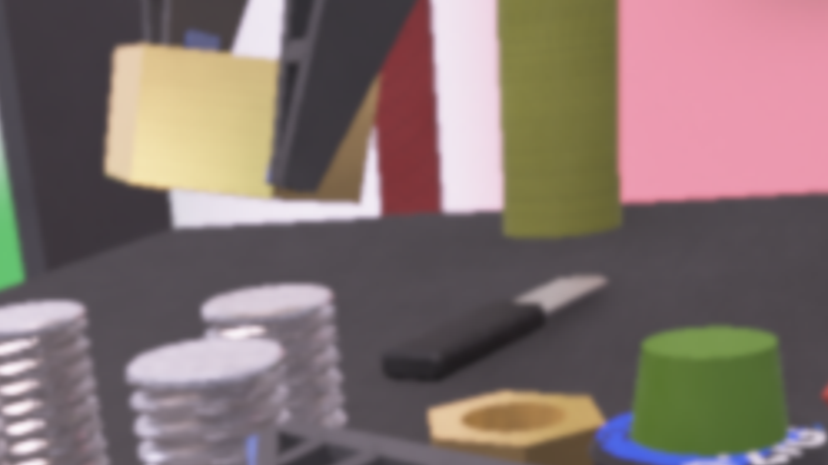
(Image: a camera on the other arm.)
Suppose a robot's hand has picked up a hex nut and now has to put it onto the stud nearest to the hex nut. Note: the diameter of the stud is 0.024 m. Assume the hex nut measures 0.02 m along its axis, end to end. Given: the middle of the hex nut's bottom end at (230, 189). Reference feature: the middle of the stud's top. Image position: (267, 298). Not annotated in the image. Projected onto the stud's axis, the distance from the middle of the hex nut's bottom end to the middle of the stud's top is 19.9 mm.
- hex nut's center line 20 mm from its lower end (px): (244, 63)
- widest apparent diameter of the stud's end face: 124 px
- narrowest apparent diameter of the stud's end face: 23 px
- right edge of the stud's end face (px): (328, 291)
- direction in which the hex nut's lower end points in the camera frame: [-0.11, 0.95, 0.28]
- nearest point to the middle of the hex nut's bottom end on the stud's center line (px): (255, 183)
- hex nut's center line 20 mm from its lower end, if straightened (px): (216, 63)
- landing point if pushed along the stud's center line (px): (243, 306)
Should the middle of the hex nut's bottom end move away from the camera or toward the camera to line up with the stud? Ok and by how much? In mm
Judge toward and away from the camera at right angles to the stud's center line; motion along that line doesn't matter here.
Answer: Hard to tell from this view: probably between 7.0 mm toward and 7.0 mm away. I'd look again from closer, or from another side.
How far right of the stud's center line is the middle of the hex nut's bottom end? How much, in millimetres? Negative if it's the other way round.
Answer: -4.2
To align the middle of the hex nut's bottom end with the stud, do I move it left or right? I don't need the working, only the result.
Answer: right
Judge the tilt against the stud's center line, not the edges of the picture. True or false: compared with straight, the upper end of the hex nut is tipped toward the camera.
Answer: False
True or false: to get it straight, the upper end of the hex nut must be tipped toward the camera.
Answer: True
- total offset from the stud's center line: 6.4 mm
